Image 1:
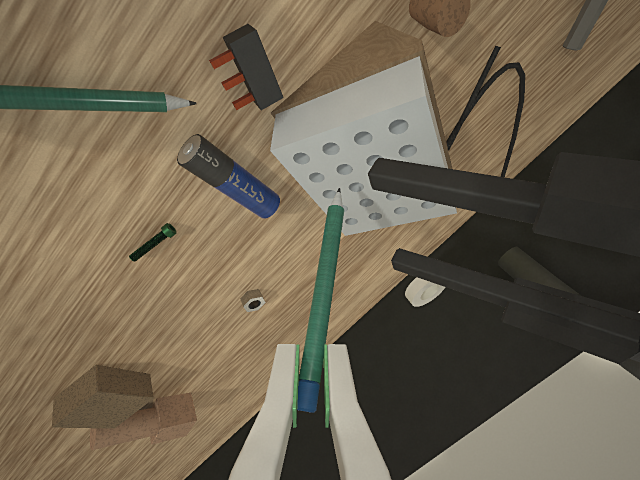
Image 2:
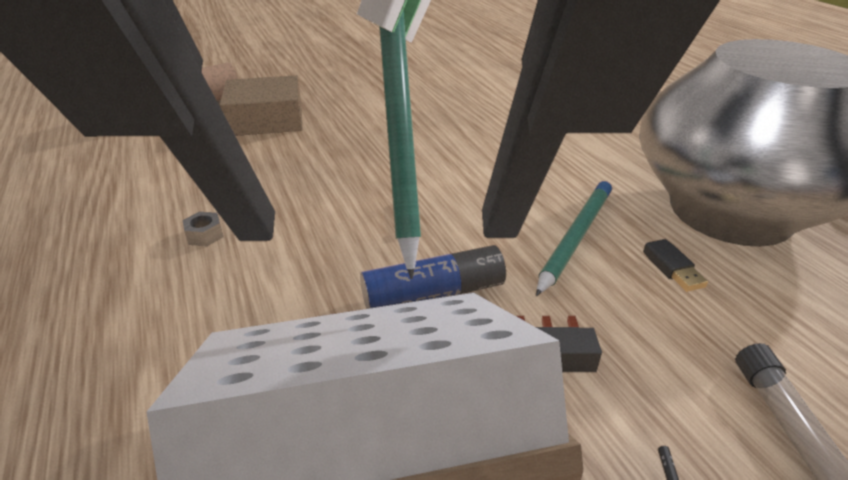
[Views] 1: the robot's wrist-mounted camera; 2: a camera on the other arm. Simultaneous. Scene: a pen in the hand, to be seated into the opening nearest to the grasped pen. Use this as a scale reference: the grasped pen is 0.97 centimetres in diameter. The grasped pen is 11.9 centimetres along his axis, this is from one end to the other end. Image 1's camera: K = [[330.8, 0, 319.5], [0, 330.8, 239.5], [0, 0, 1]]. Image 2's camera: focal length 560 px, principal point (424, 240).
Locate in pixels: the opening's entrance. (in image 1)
(344, 169)

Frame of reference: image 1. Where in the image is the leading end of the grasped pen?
(339, 188)

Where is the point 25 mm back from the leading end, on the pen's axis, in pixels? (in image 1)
(333, 223)

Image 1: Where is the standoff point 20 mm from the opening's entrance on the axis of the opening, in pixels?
(344, 196)

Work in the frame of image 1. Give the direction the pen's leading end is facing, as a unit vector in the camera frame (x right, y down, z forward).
[0.15, -0.87, 0.47]

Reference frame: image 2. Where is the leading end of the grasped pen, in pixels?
(411, 279)

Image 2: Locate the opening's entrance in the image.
(413, 319)

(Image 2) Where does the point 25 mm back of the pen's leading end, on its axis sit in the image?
(406, 212)

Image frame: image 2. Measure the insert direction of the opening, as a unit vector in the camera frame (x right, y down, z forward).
[0.12, 0.99, 0.08]

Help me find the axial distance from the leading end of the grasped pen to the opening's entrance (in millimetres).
14.7

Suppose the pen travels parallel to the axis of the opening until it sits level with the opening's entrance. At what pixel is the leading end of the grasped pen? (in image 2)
(416, 317)

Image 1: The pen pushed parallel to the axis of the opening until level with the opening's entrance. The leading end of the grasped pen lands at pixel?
(339, 169)

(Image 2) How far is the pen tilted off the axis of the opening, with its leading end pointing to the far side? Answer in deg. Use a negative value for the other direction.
-6

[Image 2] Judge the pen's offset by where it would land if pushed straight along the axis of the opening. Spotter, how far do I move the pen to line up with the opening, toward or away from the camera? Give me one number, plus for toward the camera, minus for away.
+2.7 mm

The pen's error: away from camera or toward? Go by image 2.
Away from the camera.

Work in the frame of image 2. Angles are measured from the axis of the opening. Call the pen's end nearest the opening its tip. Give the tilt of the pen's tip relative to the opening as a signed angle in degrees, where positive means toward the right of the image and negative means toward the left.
-2°

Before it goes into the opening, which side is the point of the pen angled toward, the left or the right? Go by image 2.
It's angled toward the left.

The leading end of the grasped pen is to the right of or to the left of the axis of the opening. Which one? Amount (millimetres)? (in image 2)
1.1 mm right

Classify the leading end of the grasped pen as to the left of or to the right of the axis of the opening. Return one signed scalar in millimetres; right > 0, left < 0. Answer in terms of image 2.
1.1

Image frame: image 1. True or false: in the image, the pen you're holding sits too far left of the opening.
True

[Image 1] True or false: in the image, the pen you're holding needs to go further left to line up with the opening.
False

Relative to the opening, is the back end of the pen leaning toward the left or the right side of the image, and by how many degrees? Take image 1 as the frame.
Toward the left side, 6 degrees

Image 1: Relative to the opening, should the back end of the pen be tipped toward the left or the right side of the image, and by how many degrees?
Toward the right side, 6 degrees
